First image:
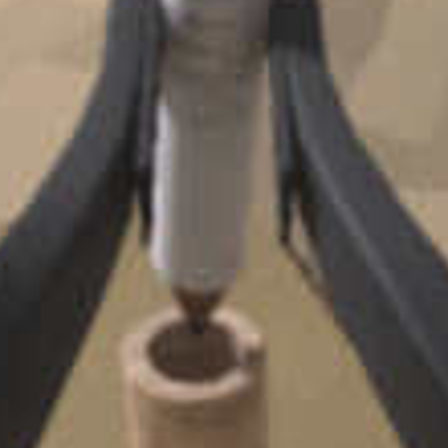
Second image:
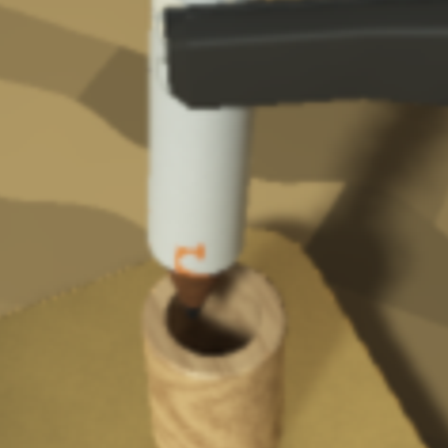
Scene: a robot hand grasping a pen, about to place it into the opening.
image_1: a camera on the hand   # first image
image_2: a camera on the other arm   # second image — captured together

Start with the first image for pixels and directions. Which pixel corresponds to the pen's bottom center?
[196, 335]
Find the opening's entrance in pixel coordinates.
[194, 350]
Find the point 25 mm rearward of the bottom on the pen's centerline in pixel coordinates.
[204, 190]
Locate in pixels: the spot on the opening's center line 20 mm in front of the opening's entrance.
[187, 228]
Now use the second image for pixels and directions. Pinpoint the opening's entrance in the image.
[213, 315]
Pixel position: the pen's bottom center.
[192, 315]
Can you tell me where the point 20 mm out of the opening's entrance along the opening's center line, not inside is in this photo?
[209, 212]
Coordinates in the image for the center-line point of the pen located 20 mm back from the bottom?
[198, 200]
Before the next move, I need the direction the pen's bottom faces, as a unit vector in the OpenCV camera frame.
[-0.03, 0.63, 0.77]
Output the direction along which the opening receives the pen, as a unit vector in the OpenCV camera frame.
[0.04, 0.57, 0.82]
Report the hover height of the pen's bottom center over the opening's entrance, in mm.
0.2
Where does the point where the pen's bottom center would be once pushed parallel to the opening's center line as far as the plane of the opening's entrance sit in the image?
[192, 316]
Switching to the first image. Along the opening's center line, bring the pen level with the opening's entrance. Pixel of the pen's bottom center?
[196, 336]
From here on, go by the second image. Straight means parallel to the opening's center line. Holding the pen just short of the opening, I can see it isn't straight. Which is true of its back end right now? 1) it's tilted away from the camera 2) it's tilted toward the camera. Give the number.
1
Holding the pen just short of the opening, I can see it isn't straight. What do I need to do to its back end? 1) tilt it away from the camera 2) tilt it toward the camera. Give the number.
2
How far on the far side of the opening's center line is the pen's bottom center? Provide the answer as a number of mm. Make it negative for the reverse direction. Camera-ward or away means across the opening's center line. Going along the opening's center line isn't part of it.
0.1
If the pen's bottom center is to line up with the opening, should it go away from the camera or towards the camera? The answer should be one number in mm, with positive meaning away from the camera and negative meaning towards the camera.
-0.1
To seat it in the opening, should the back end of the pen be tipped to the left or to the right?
left
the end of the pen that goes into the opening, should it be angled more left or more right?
right
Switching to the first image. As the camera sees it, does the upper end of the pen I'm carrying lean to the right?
Yes
